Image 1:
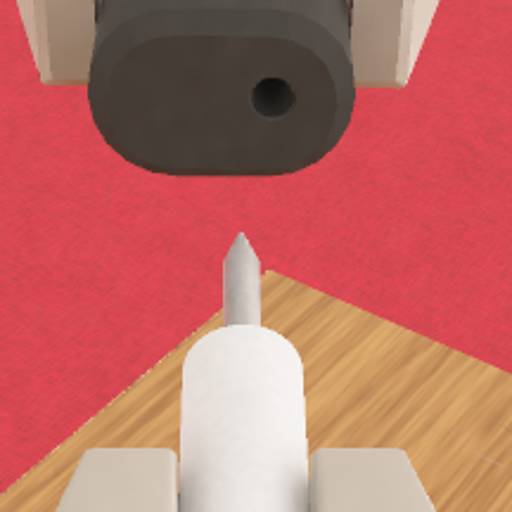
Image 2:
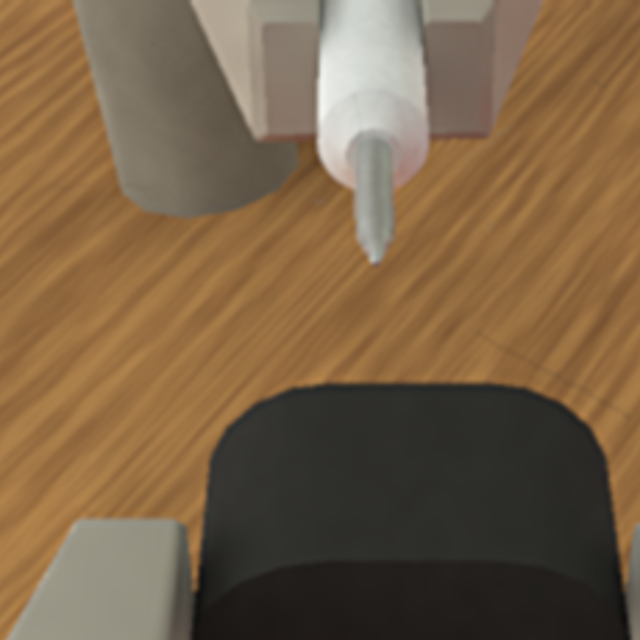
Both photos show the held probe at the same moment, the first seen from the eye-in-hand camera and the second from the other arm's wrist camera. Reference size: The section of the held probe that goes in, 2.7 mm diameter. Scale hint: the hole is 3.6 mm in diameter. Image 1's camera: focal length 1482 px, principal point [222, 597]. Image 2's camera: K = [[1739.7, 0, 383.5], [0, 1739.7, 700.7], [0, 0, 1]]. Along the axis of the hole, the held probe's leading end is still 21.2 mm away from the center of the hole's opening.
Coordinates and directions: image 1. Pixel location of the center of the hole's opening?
[272, 99]

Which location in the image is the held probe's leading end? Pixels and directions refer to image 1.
[240, 234]

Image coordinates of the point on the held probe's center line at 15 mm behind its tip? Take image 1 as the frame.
[242, 356]

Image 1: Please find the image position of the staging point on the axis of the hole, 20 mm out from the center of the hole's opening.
[274, 221]

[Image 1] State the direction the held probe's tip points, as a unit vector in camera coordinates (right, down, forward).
[0.00, -0.73, 0.68]

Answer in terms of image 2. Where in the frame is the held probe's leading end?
[376, 264]

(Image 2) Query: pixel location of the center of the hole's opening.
[332, 464]

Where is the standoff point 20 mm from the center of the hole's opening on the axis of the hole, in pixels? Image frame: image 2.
[338, 269]

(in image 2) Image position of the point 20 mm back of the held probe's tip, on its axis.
[372, 121]

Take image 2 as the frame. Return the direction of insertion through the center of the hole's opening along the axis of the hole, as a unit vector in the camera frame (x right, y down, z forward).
[0.00, 0.73, -0.68]

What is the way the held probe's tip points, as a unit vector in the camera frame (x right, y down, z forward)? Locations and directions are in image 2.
[0.02, 0.71, -0.70]

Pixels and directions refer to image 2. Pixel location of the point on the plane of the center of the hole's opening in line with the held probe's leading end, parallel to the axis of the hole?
[375, 469]

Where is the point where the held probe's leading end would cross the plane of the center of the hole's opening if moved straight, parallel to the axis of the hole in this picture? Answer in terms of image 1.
[243, 103]

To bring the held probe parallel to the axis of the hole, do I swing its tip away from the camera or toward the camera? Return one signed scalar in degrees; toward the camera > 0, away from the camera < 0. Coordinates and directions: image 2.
-2

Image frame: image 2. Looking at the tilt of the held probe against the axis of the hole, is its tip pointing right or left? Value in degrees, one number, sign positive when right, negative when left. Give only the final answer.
+1

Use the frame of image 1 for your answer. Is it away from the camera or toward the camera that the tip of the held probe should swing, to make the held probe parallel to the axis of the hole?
Away

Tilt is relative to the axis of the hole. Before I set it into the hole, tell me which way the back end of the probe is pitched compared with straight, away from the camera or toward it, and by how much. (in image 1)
Away from the camera by 2°
